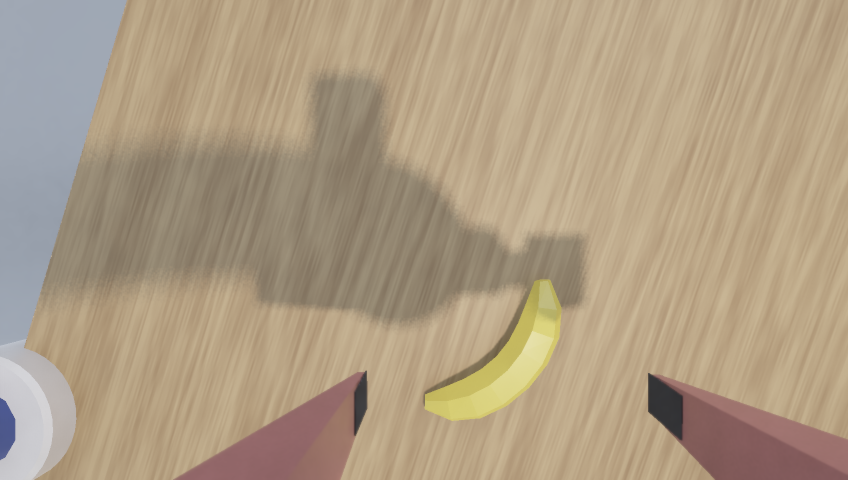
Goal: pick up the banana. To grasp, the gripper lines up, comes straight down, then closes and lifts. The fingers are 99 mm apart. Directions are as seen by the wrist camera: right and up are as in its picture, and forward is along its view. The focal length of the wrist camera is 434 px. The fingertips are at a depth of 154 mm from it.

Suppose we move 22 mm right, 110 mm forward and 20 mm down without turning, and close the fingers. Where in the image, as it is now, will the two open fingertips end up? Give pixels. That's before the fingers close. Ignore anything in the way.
[426, 360] and [589, 361]

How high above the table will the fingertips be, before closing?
6 mm

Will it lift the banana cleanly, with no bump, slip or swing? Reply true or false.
true
